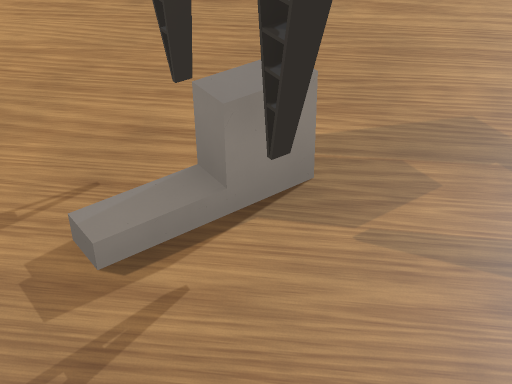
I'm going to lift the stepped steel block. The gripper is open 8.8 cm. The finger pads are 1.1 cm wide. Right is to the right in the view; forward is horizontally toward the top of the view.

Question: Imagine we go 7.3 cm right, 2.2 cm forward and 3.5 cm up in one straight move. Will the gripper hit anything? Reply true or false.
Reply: false
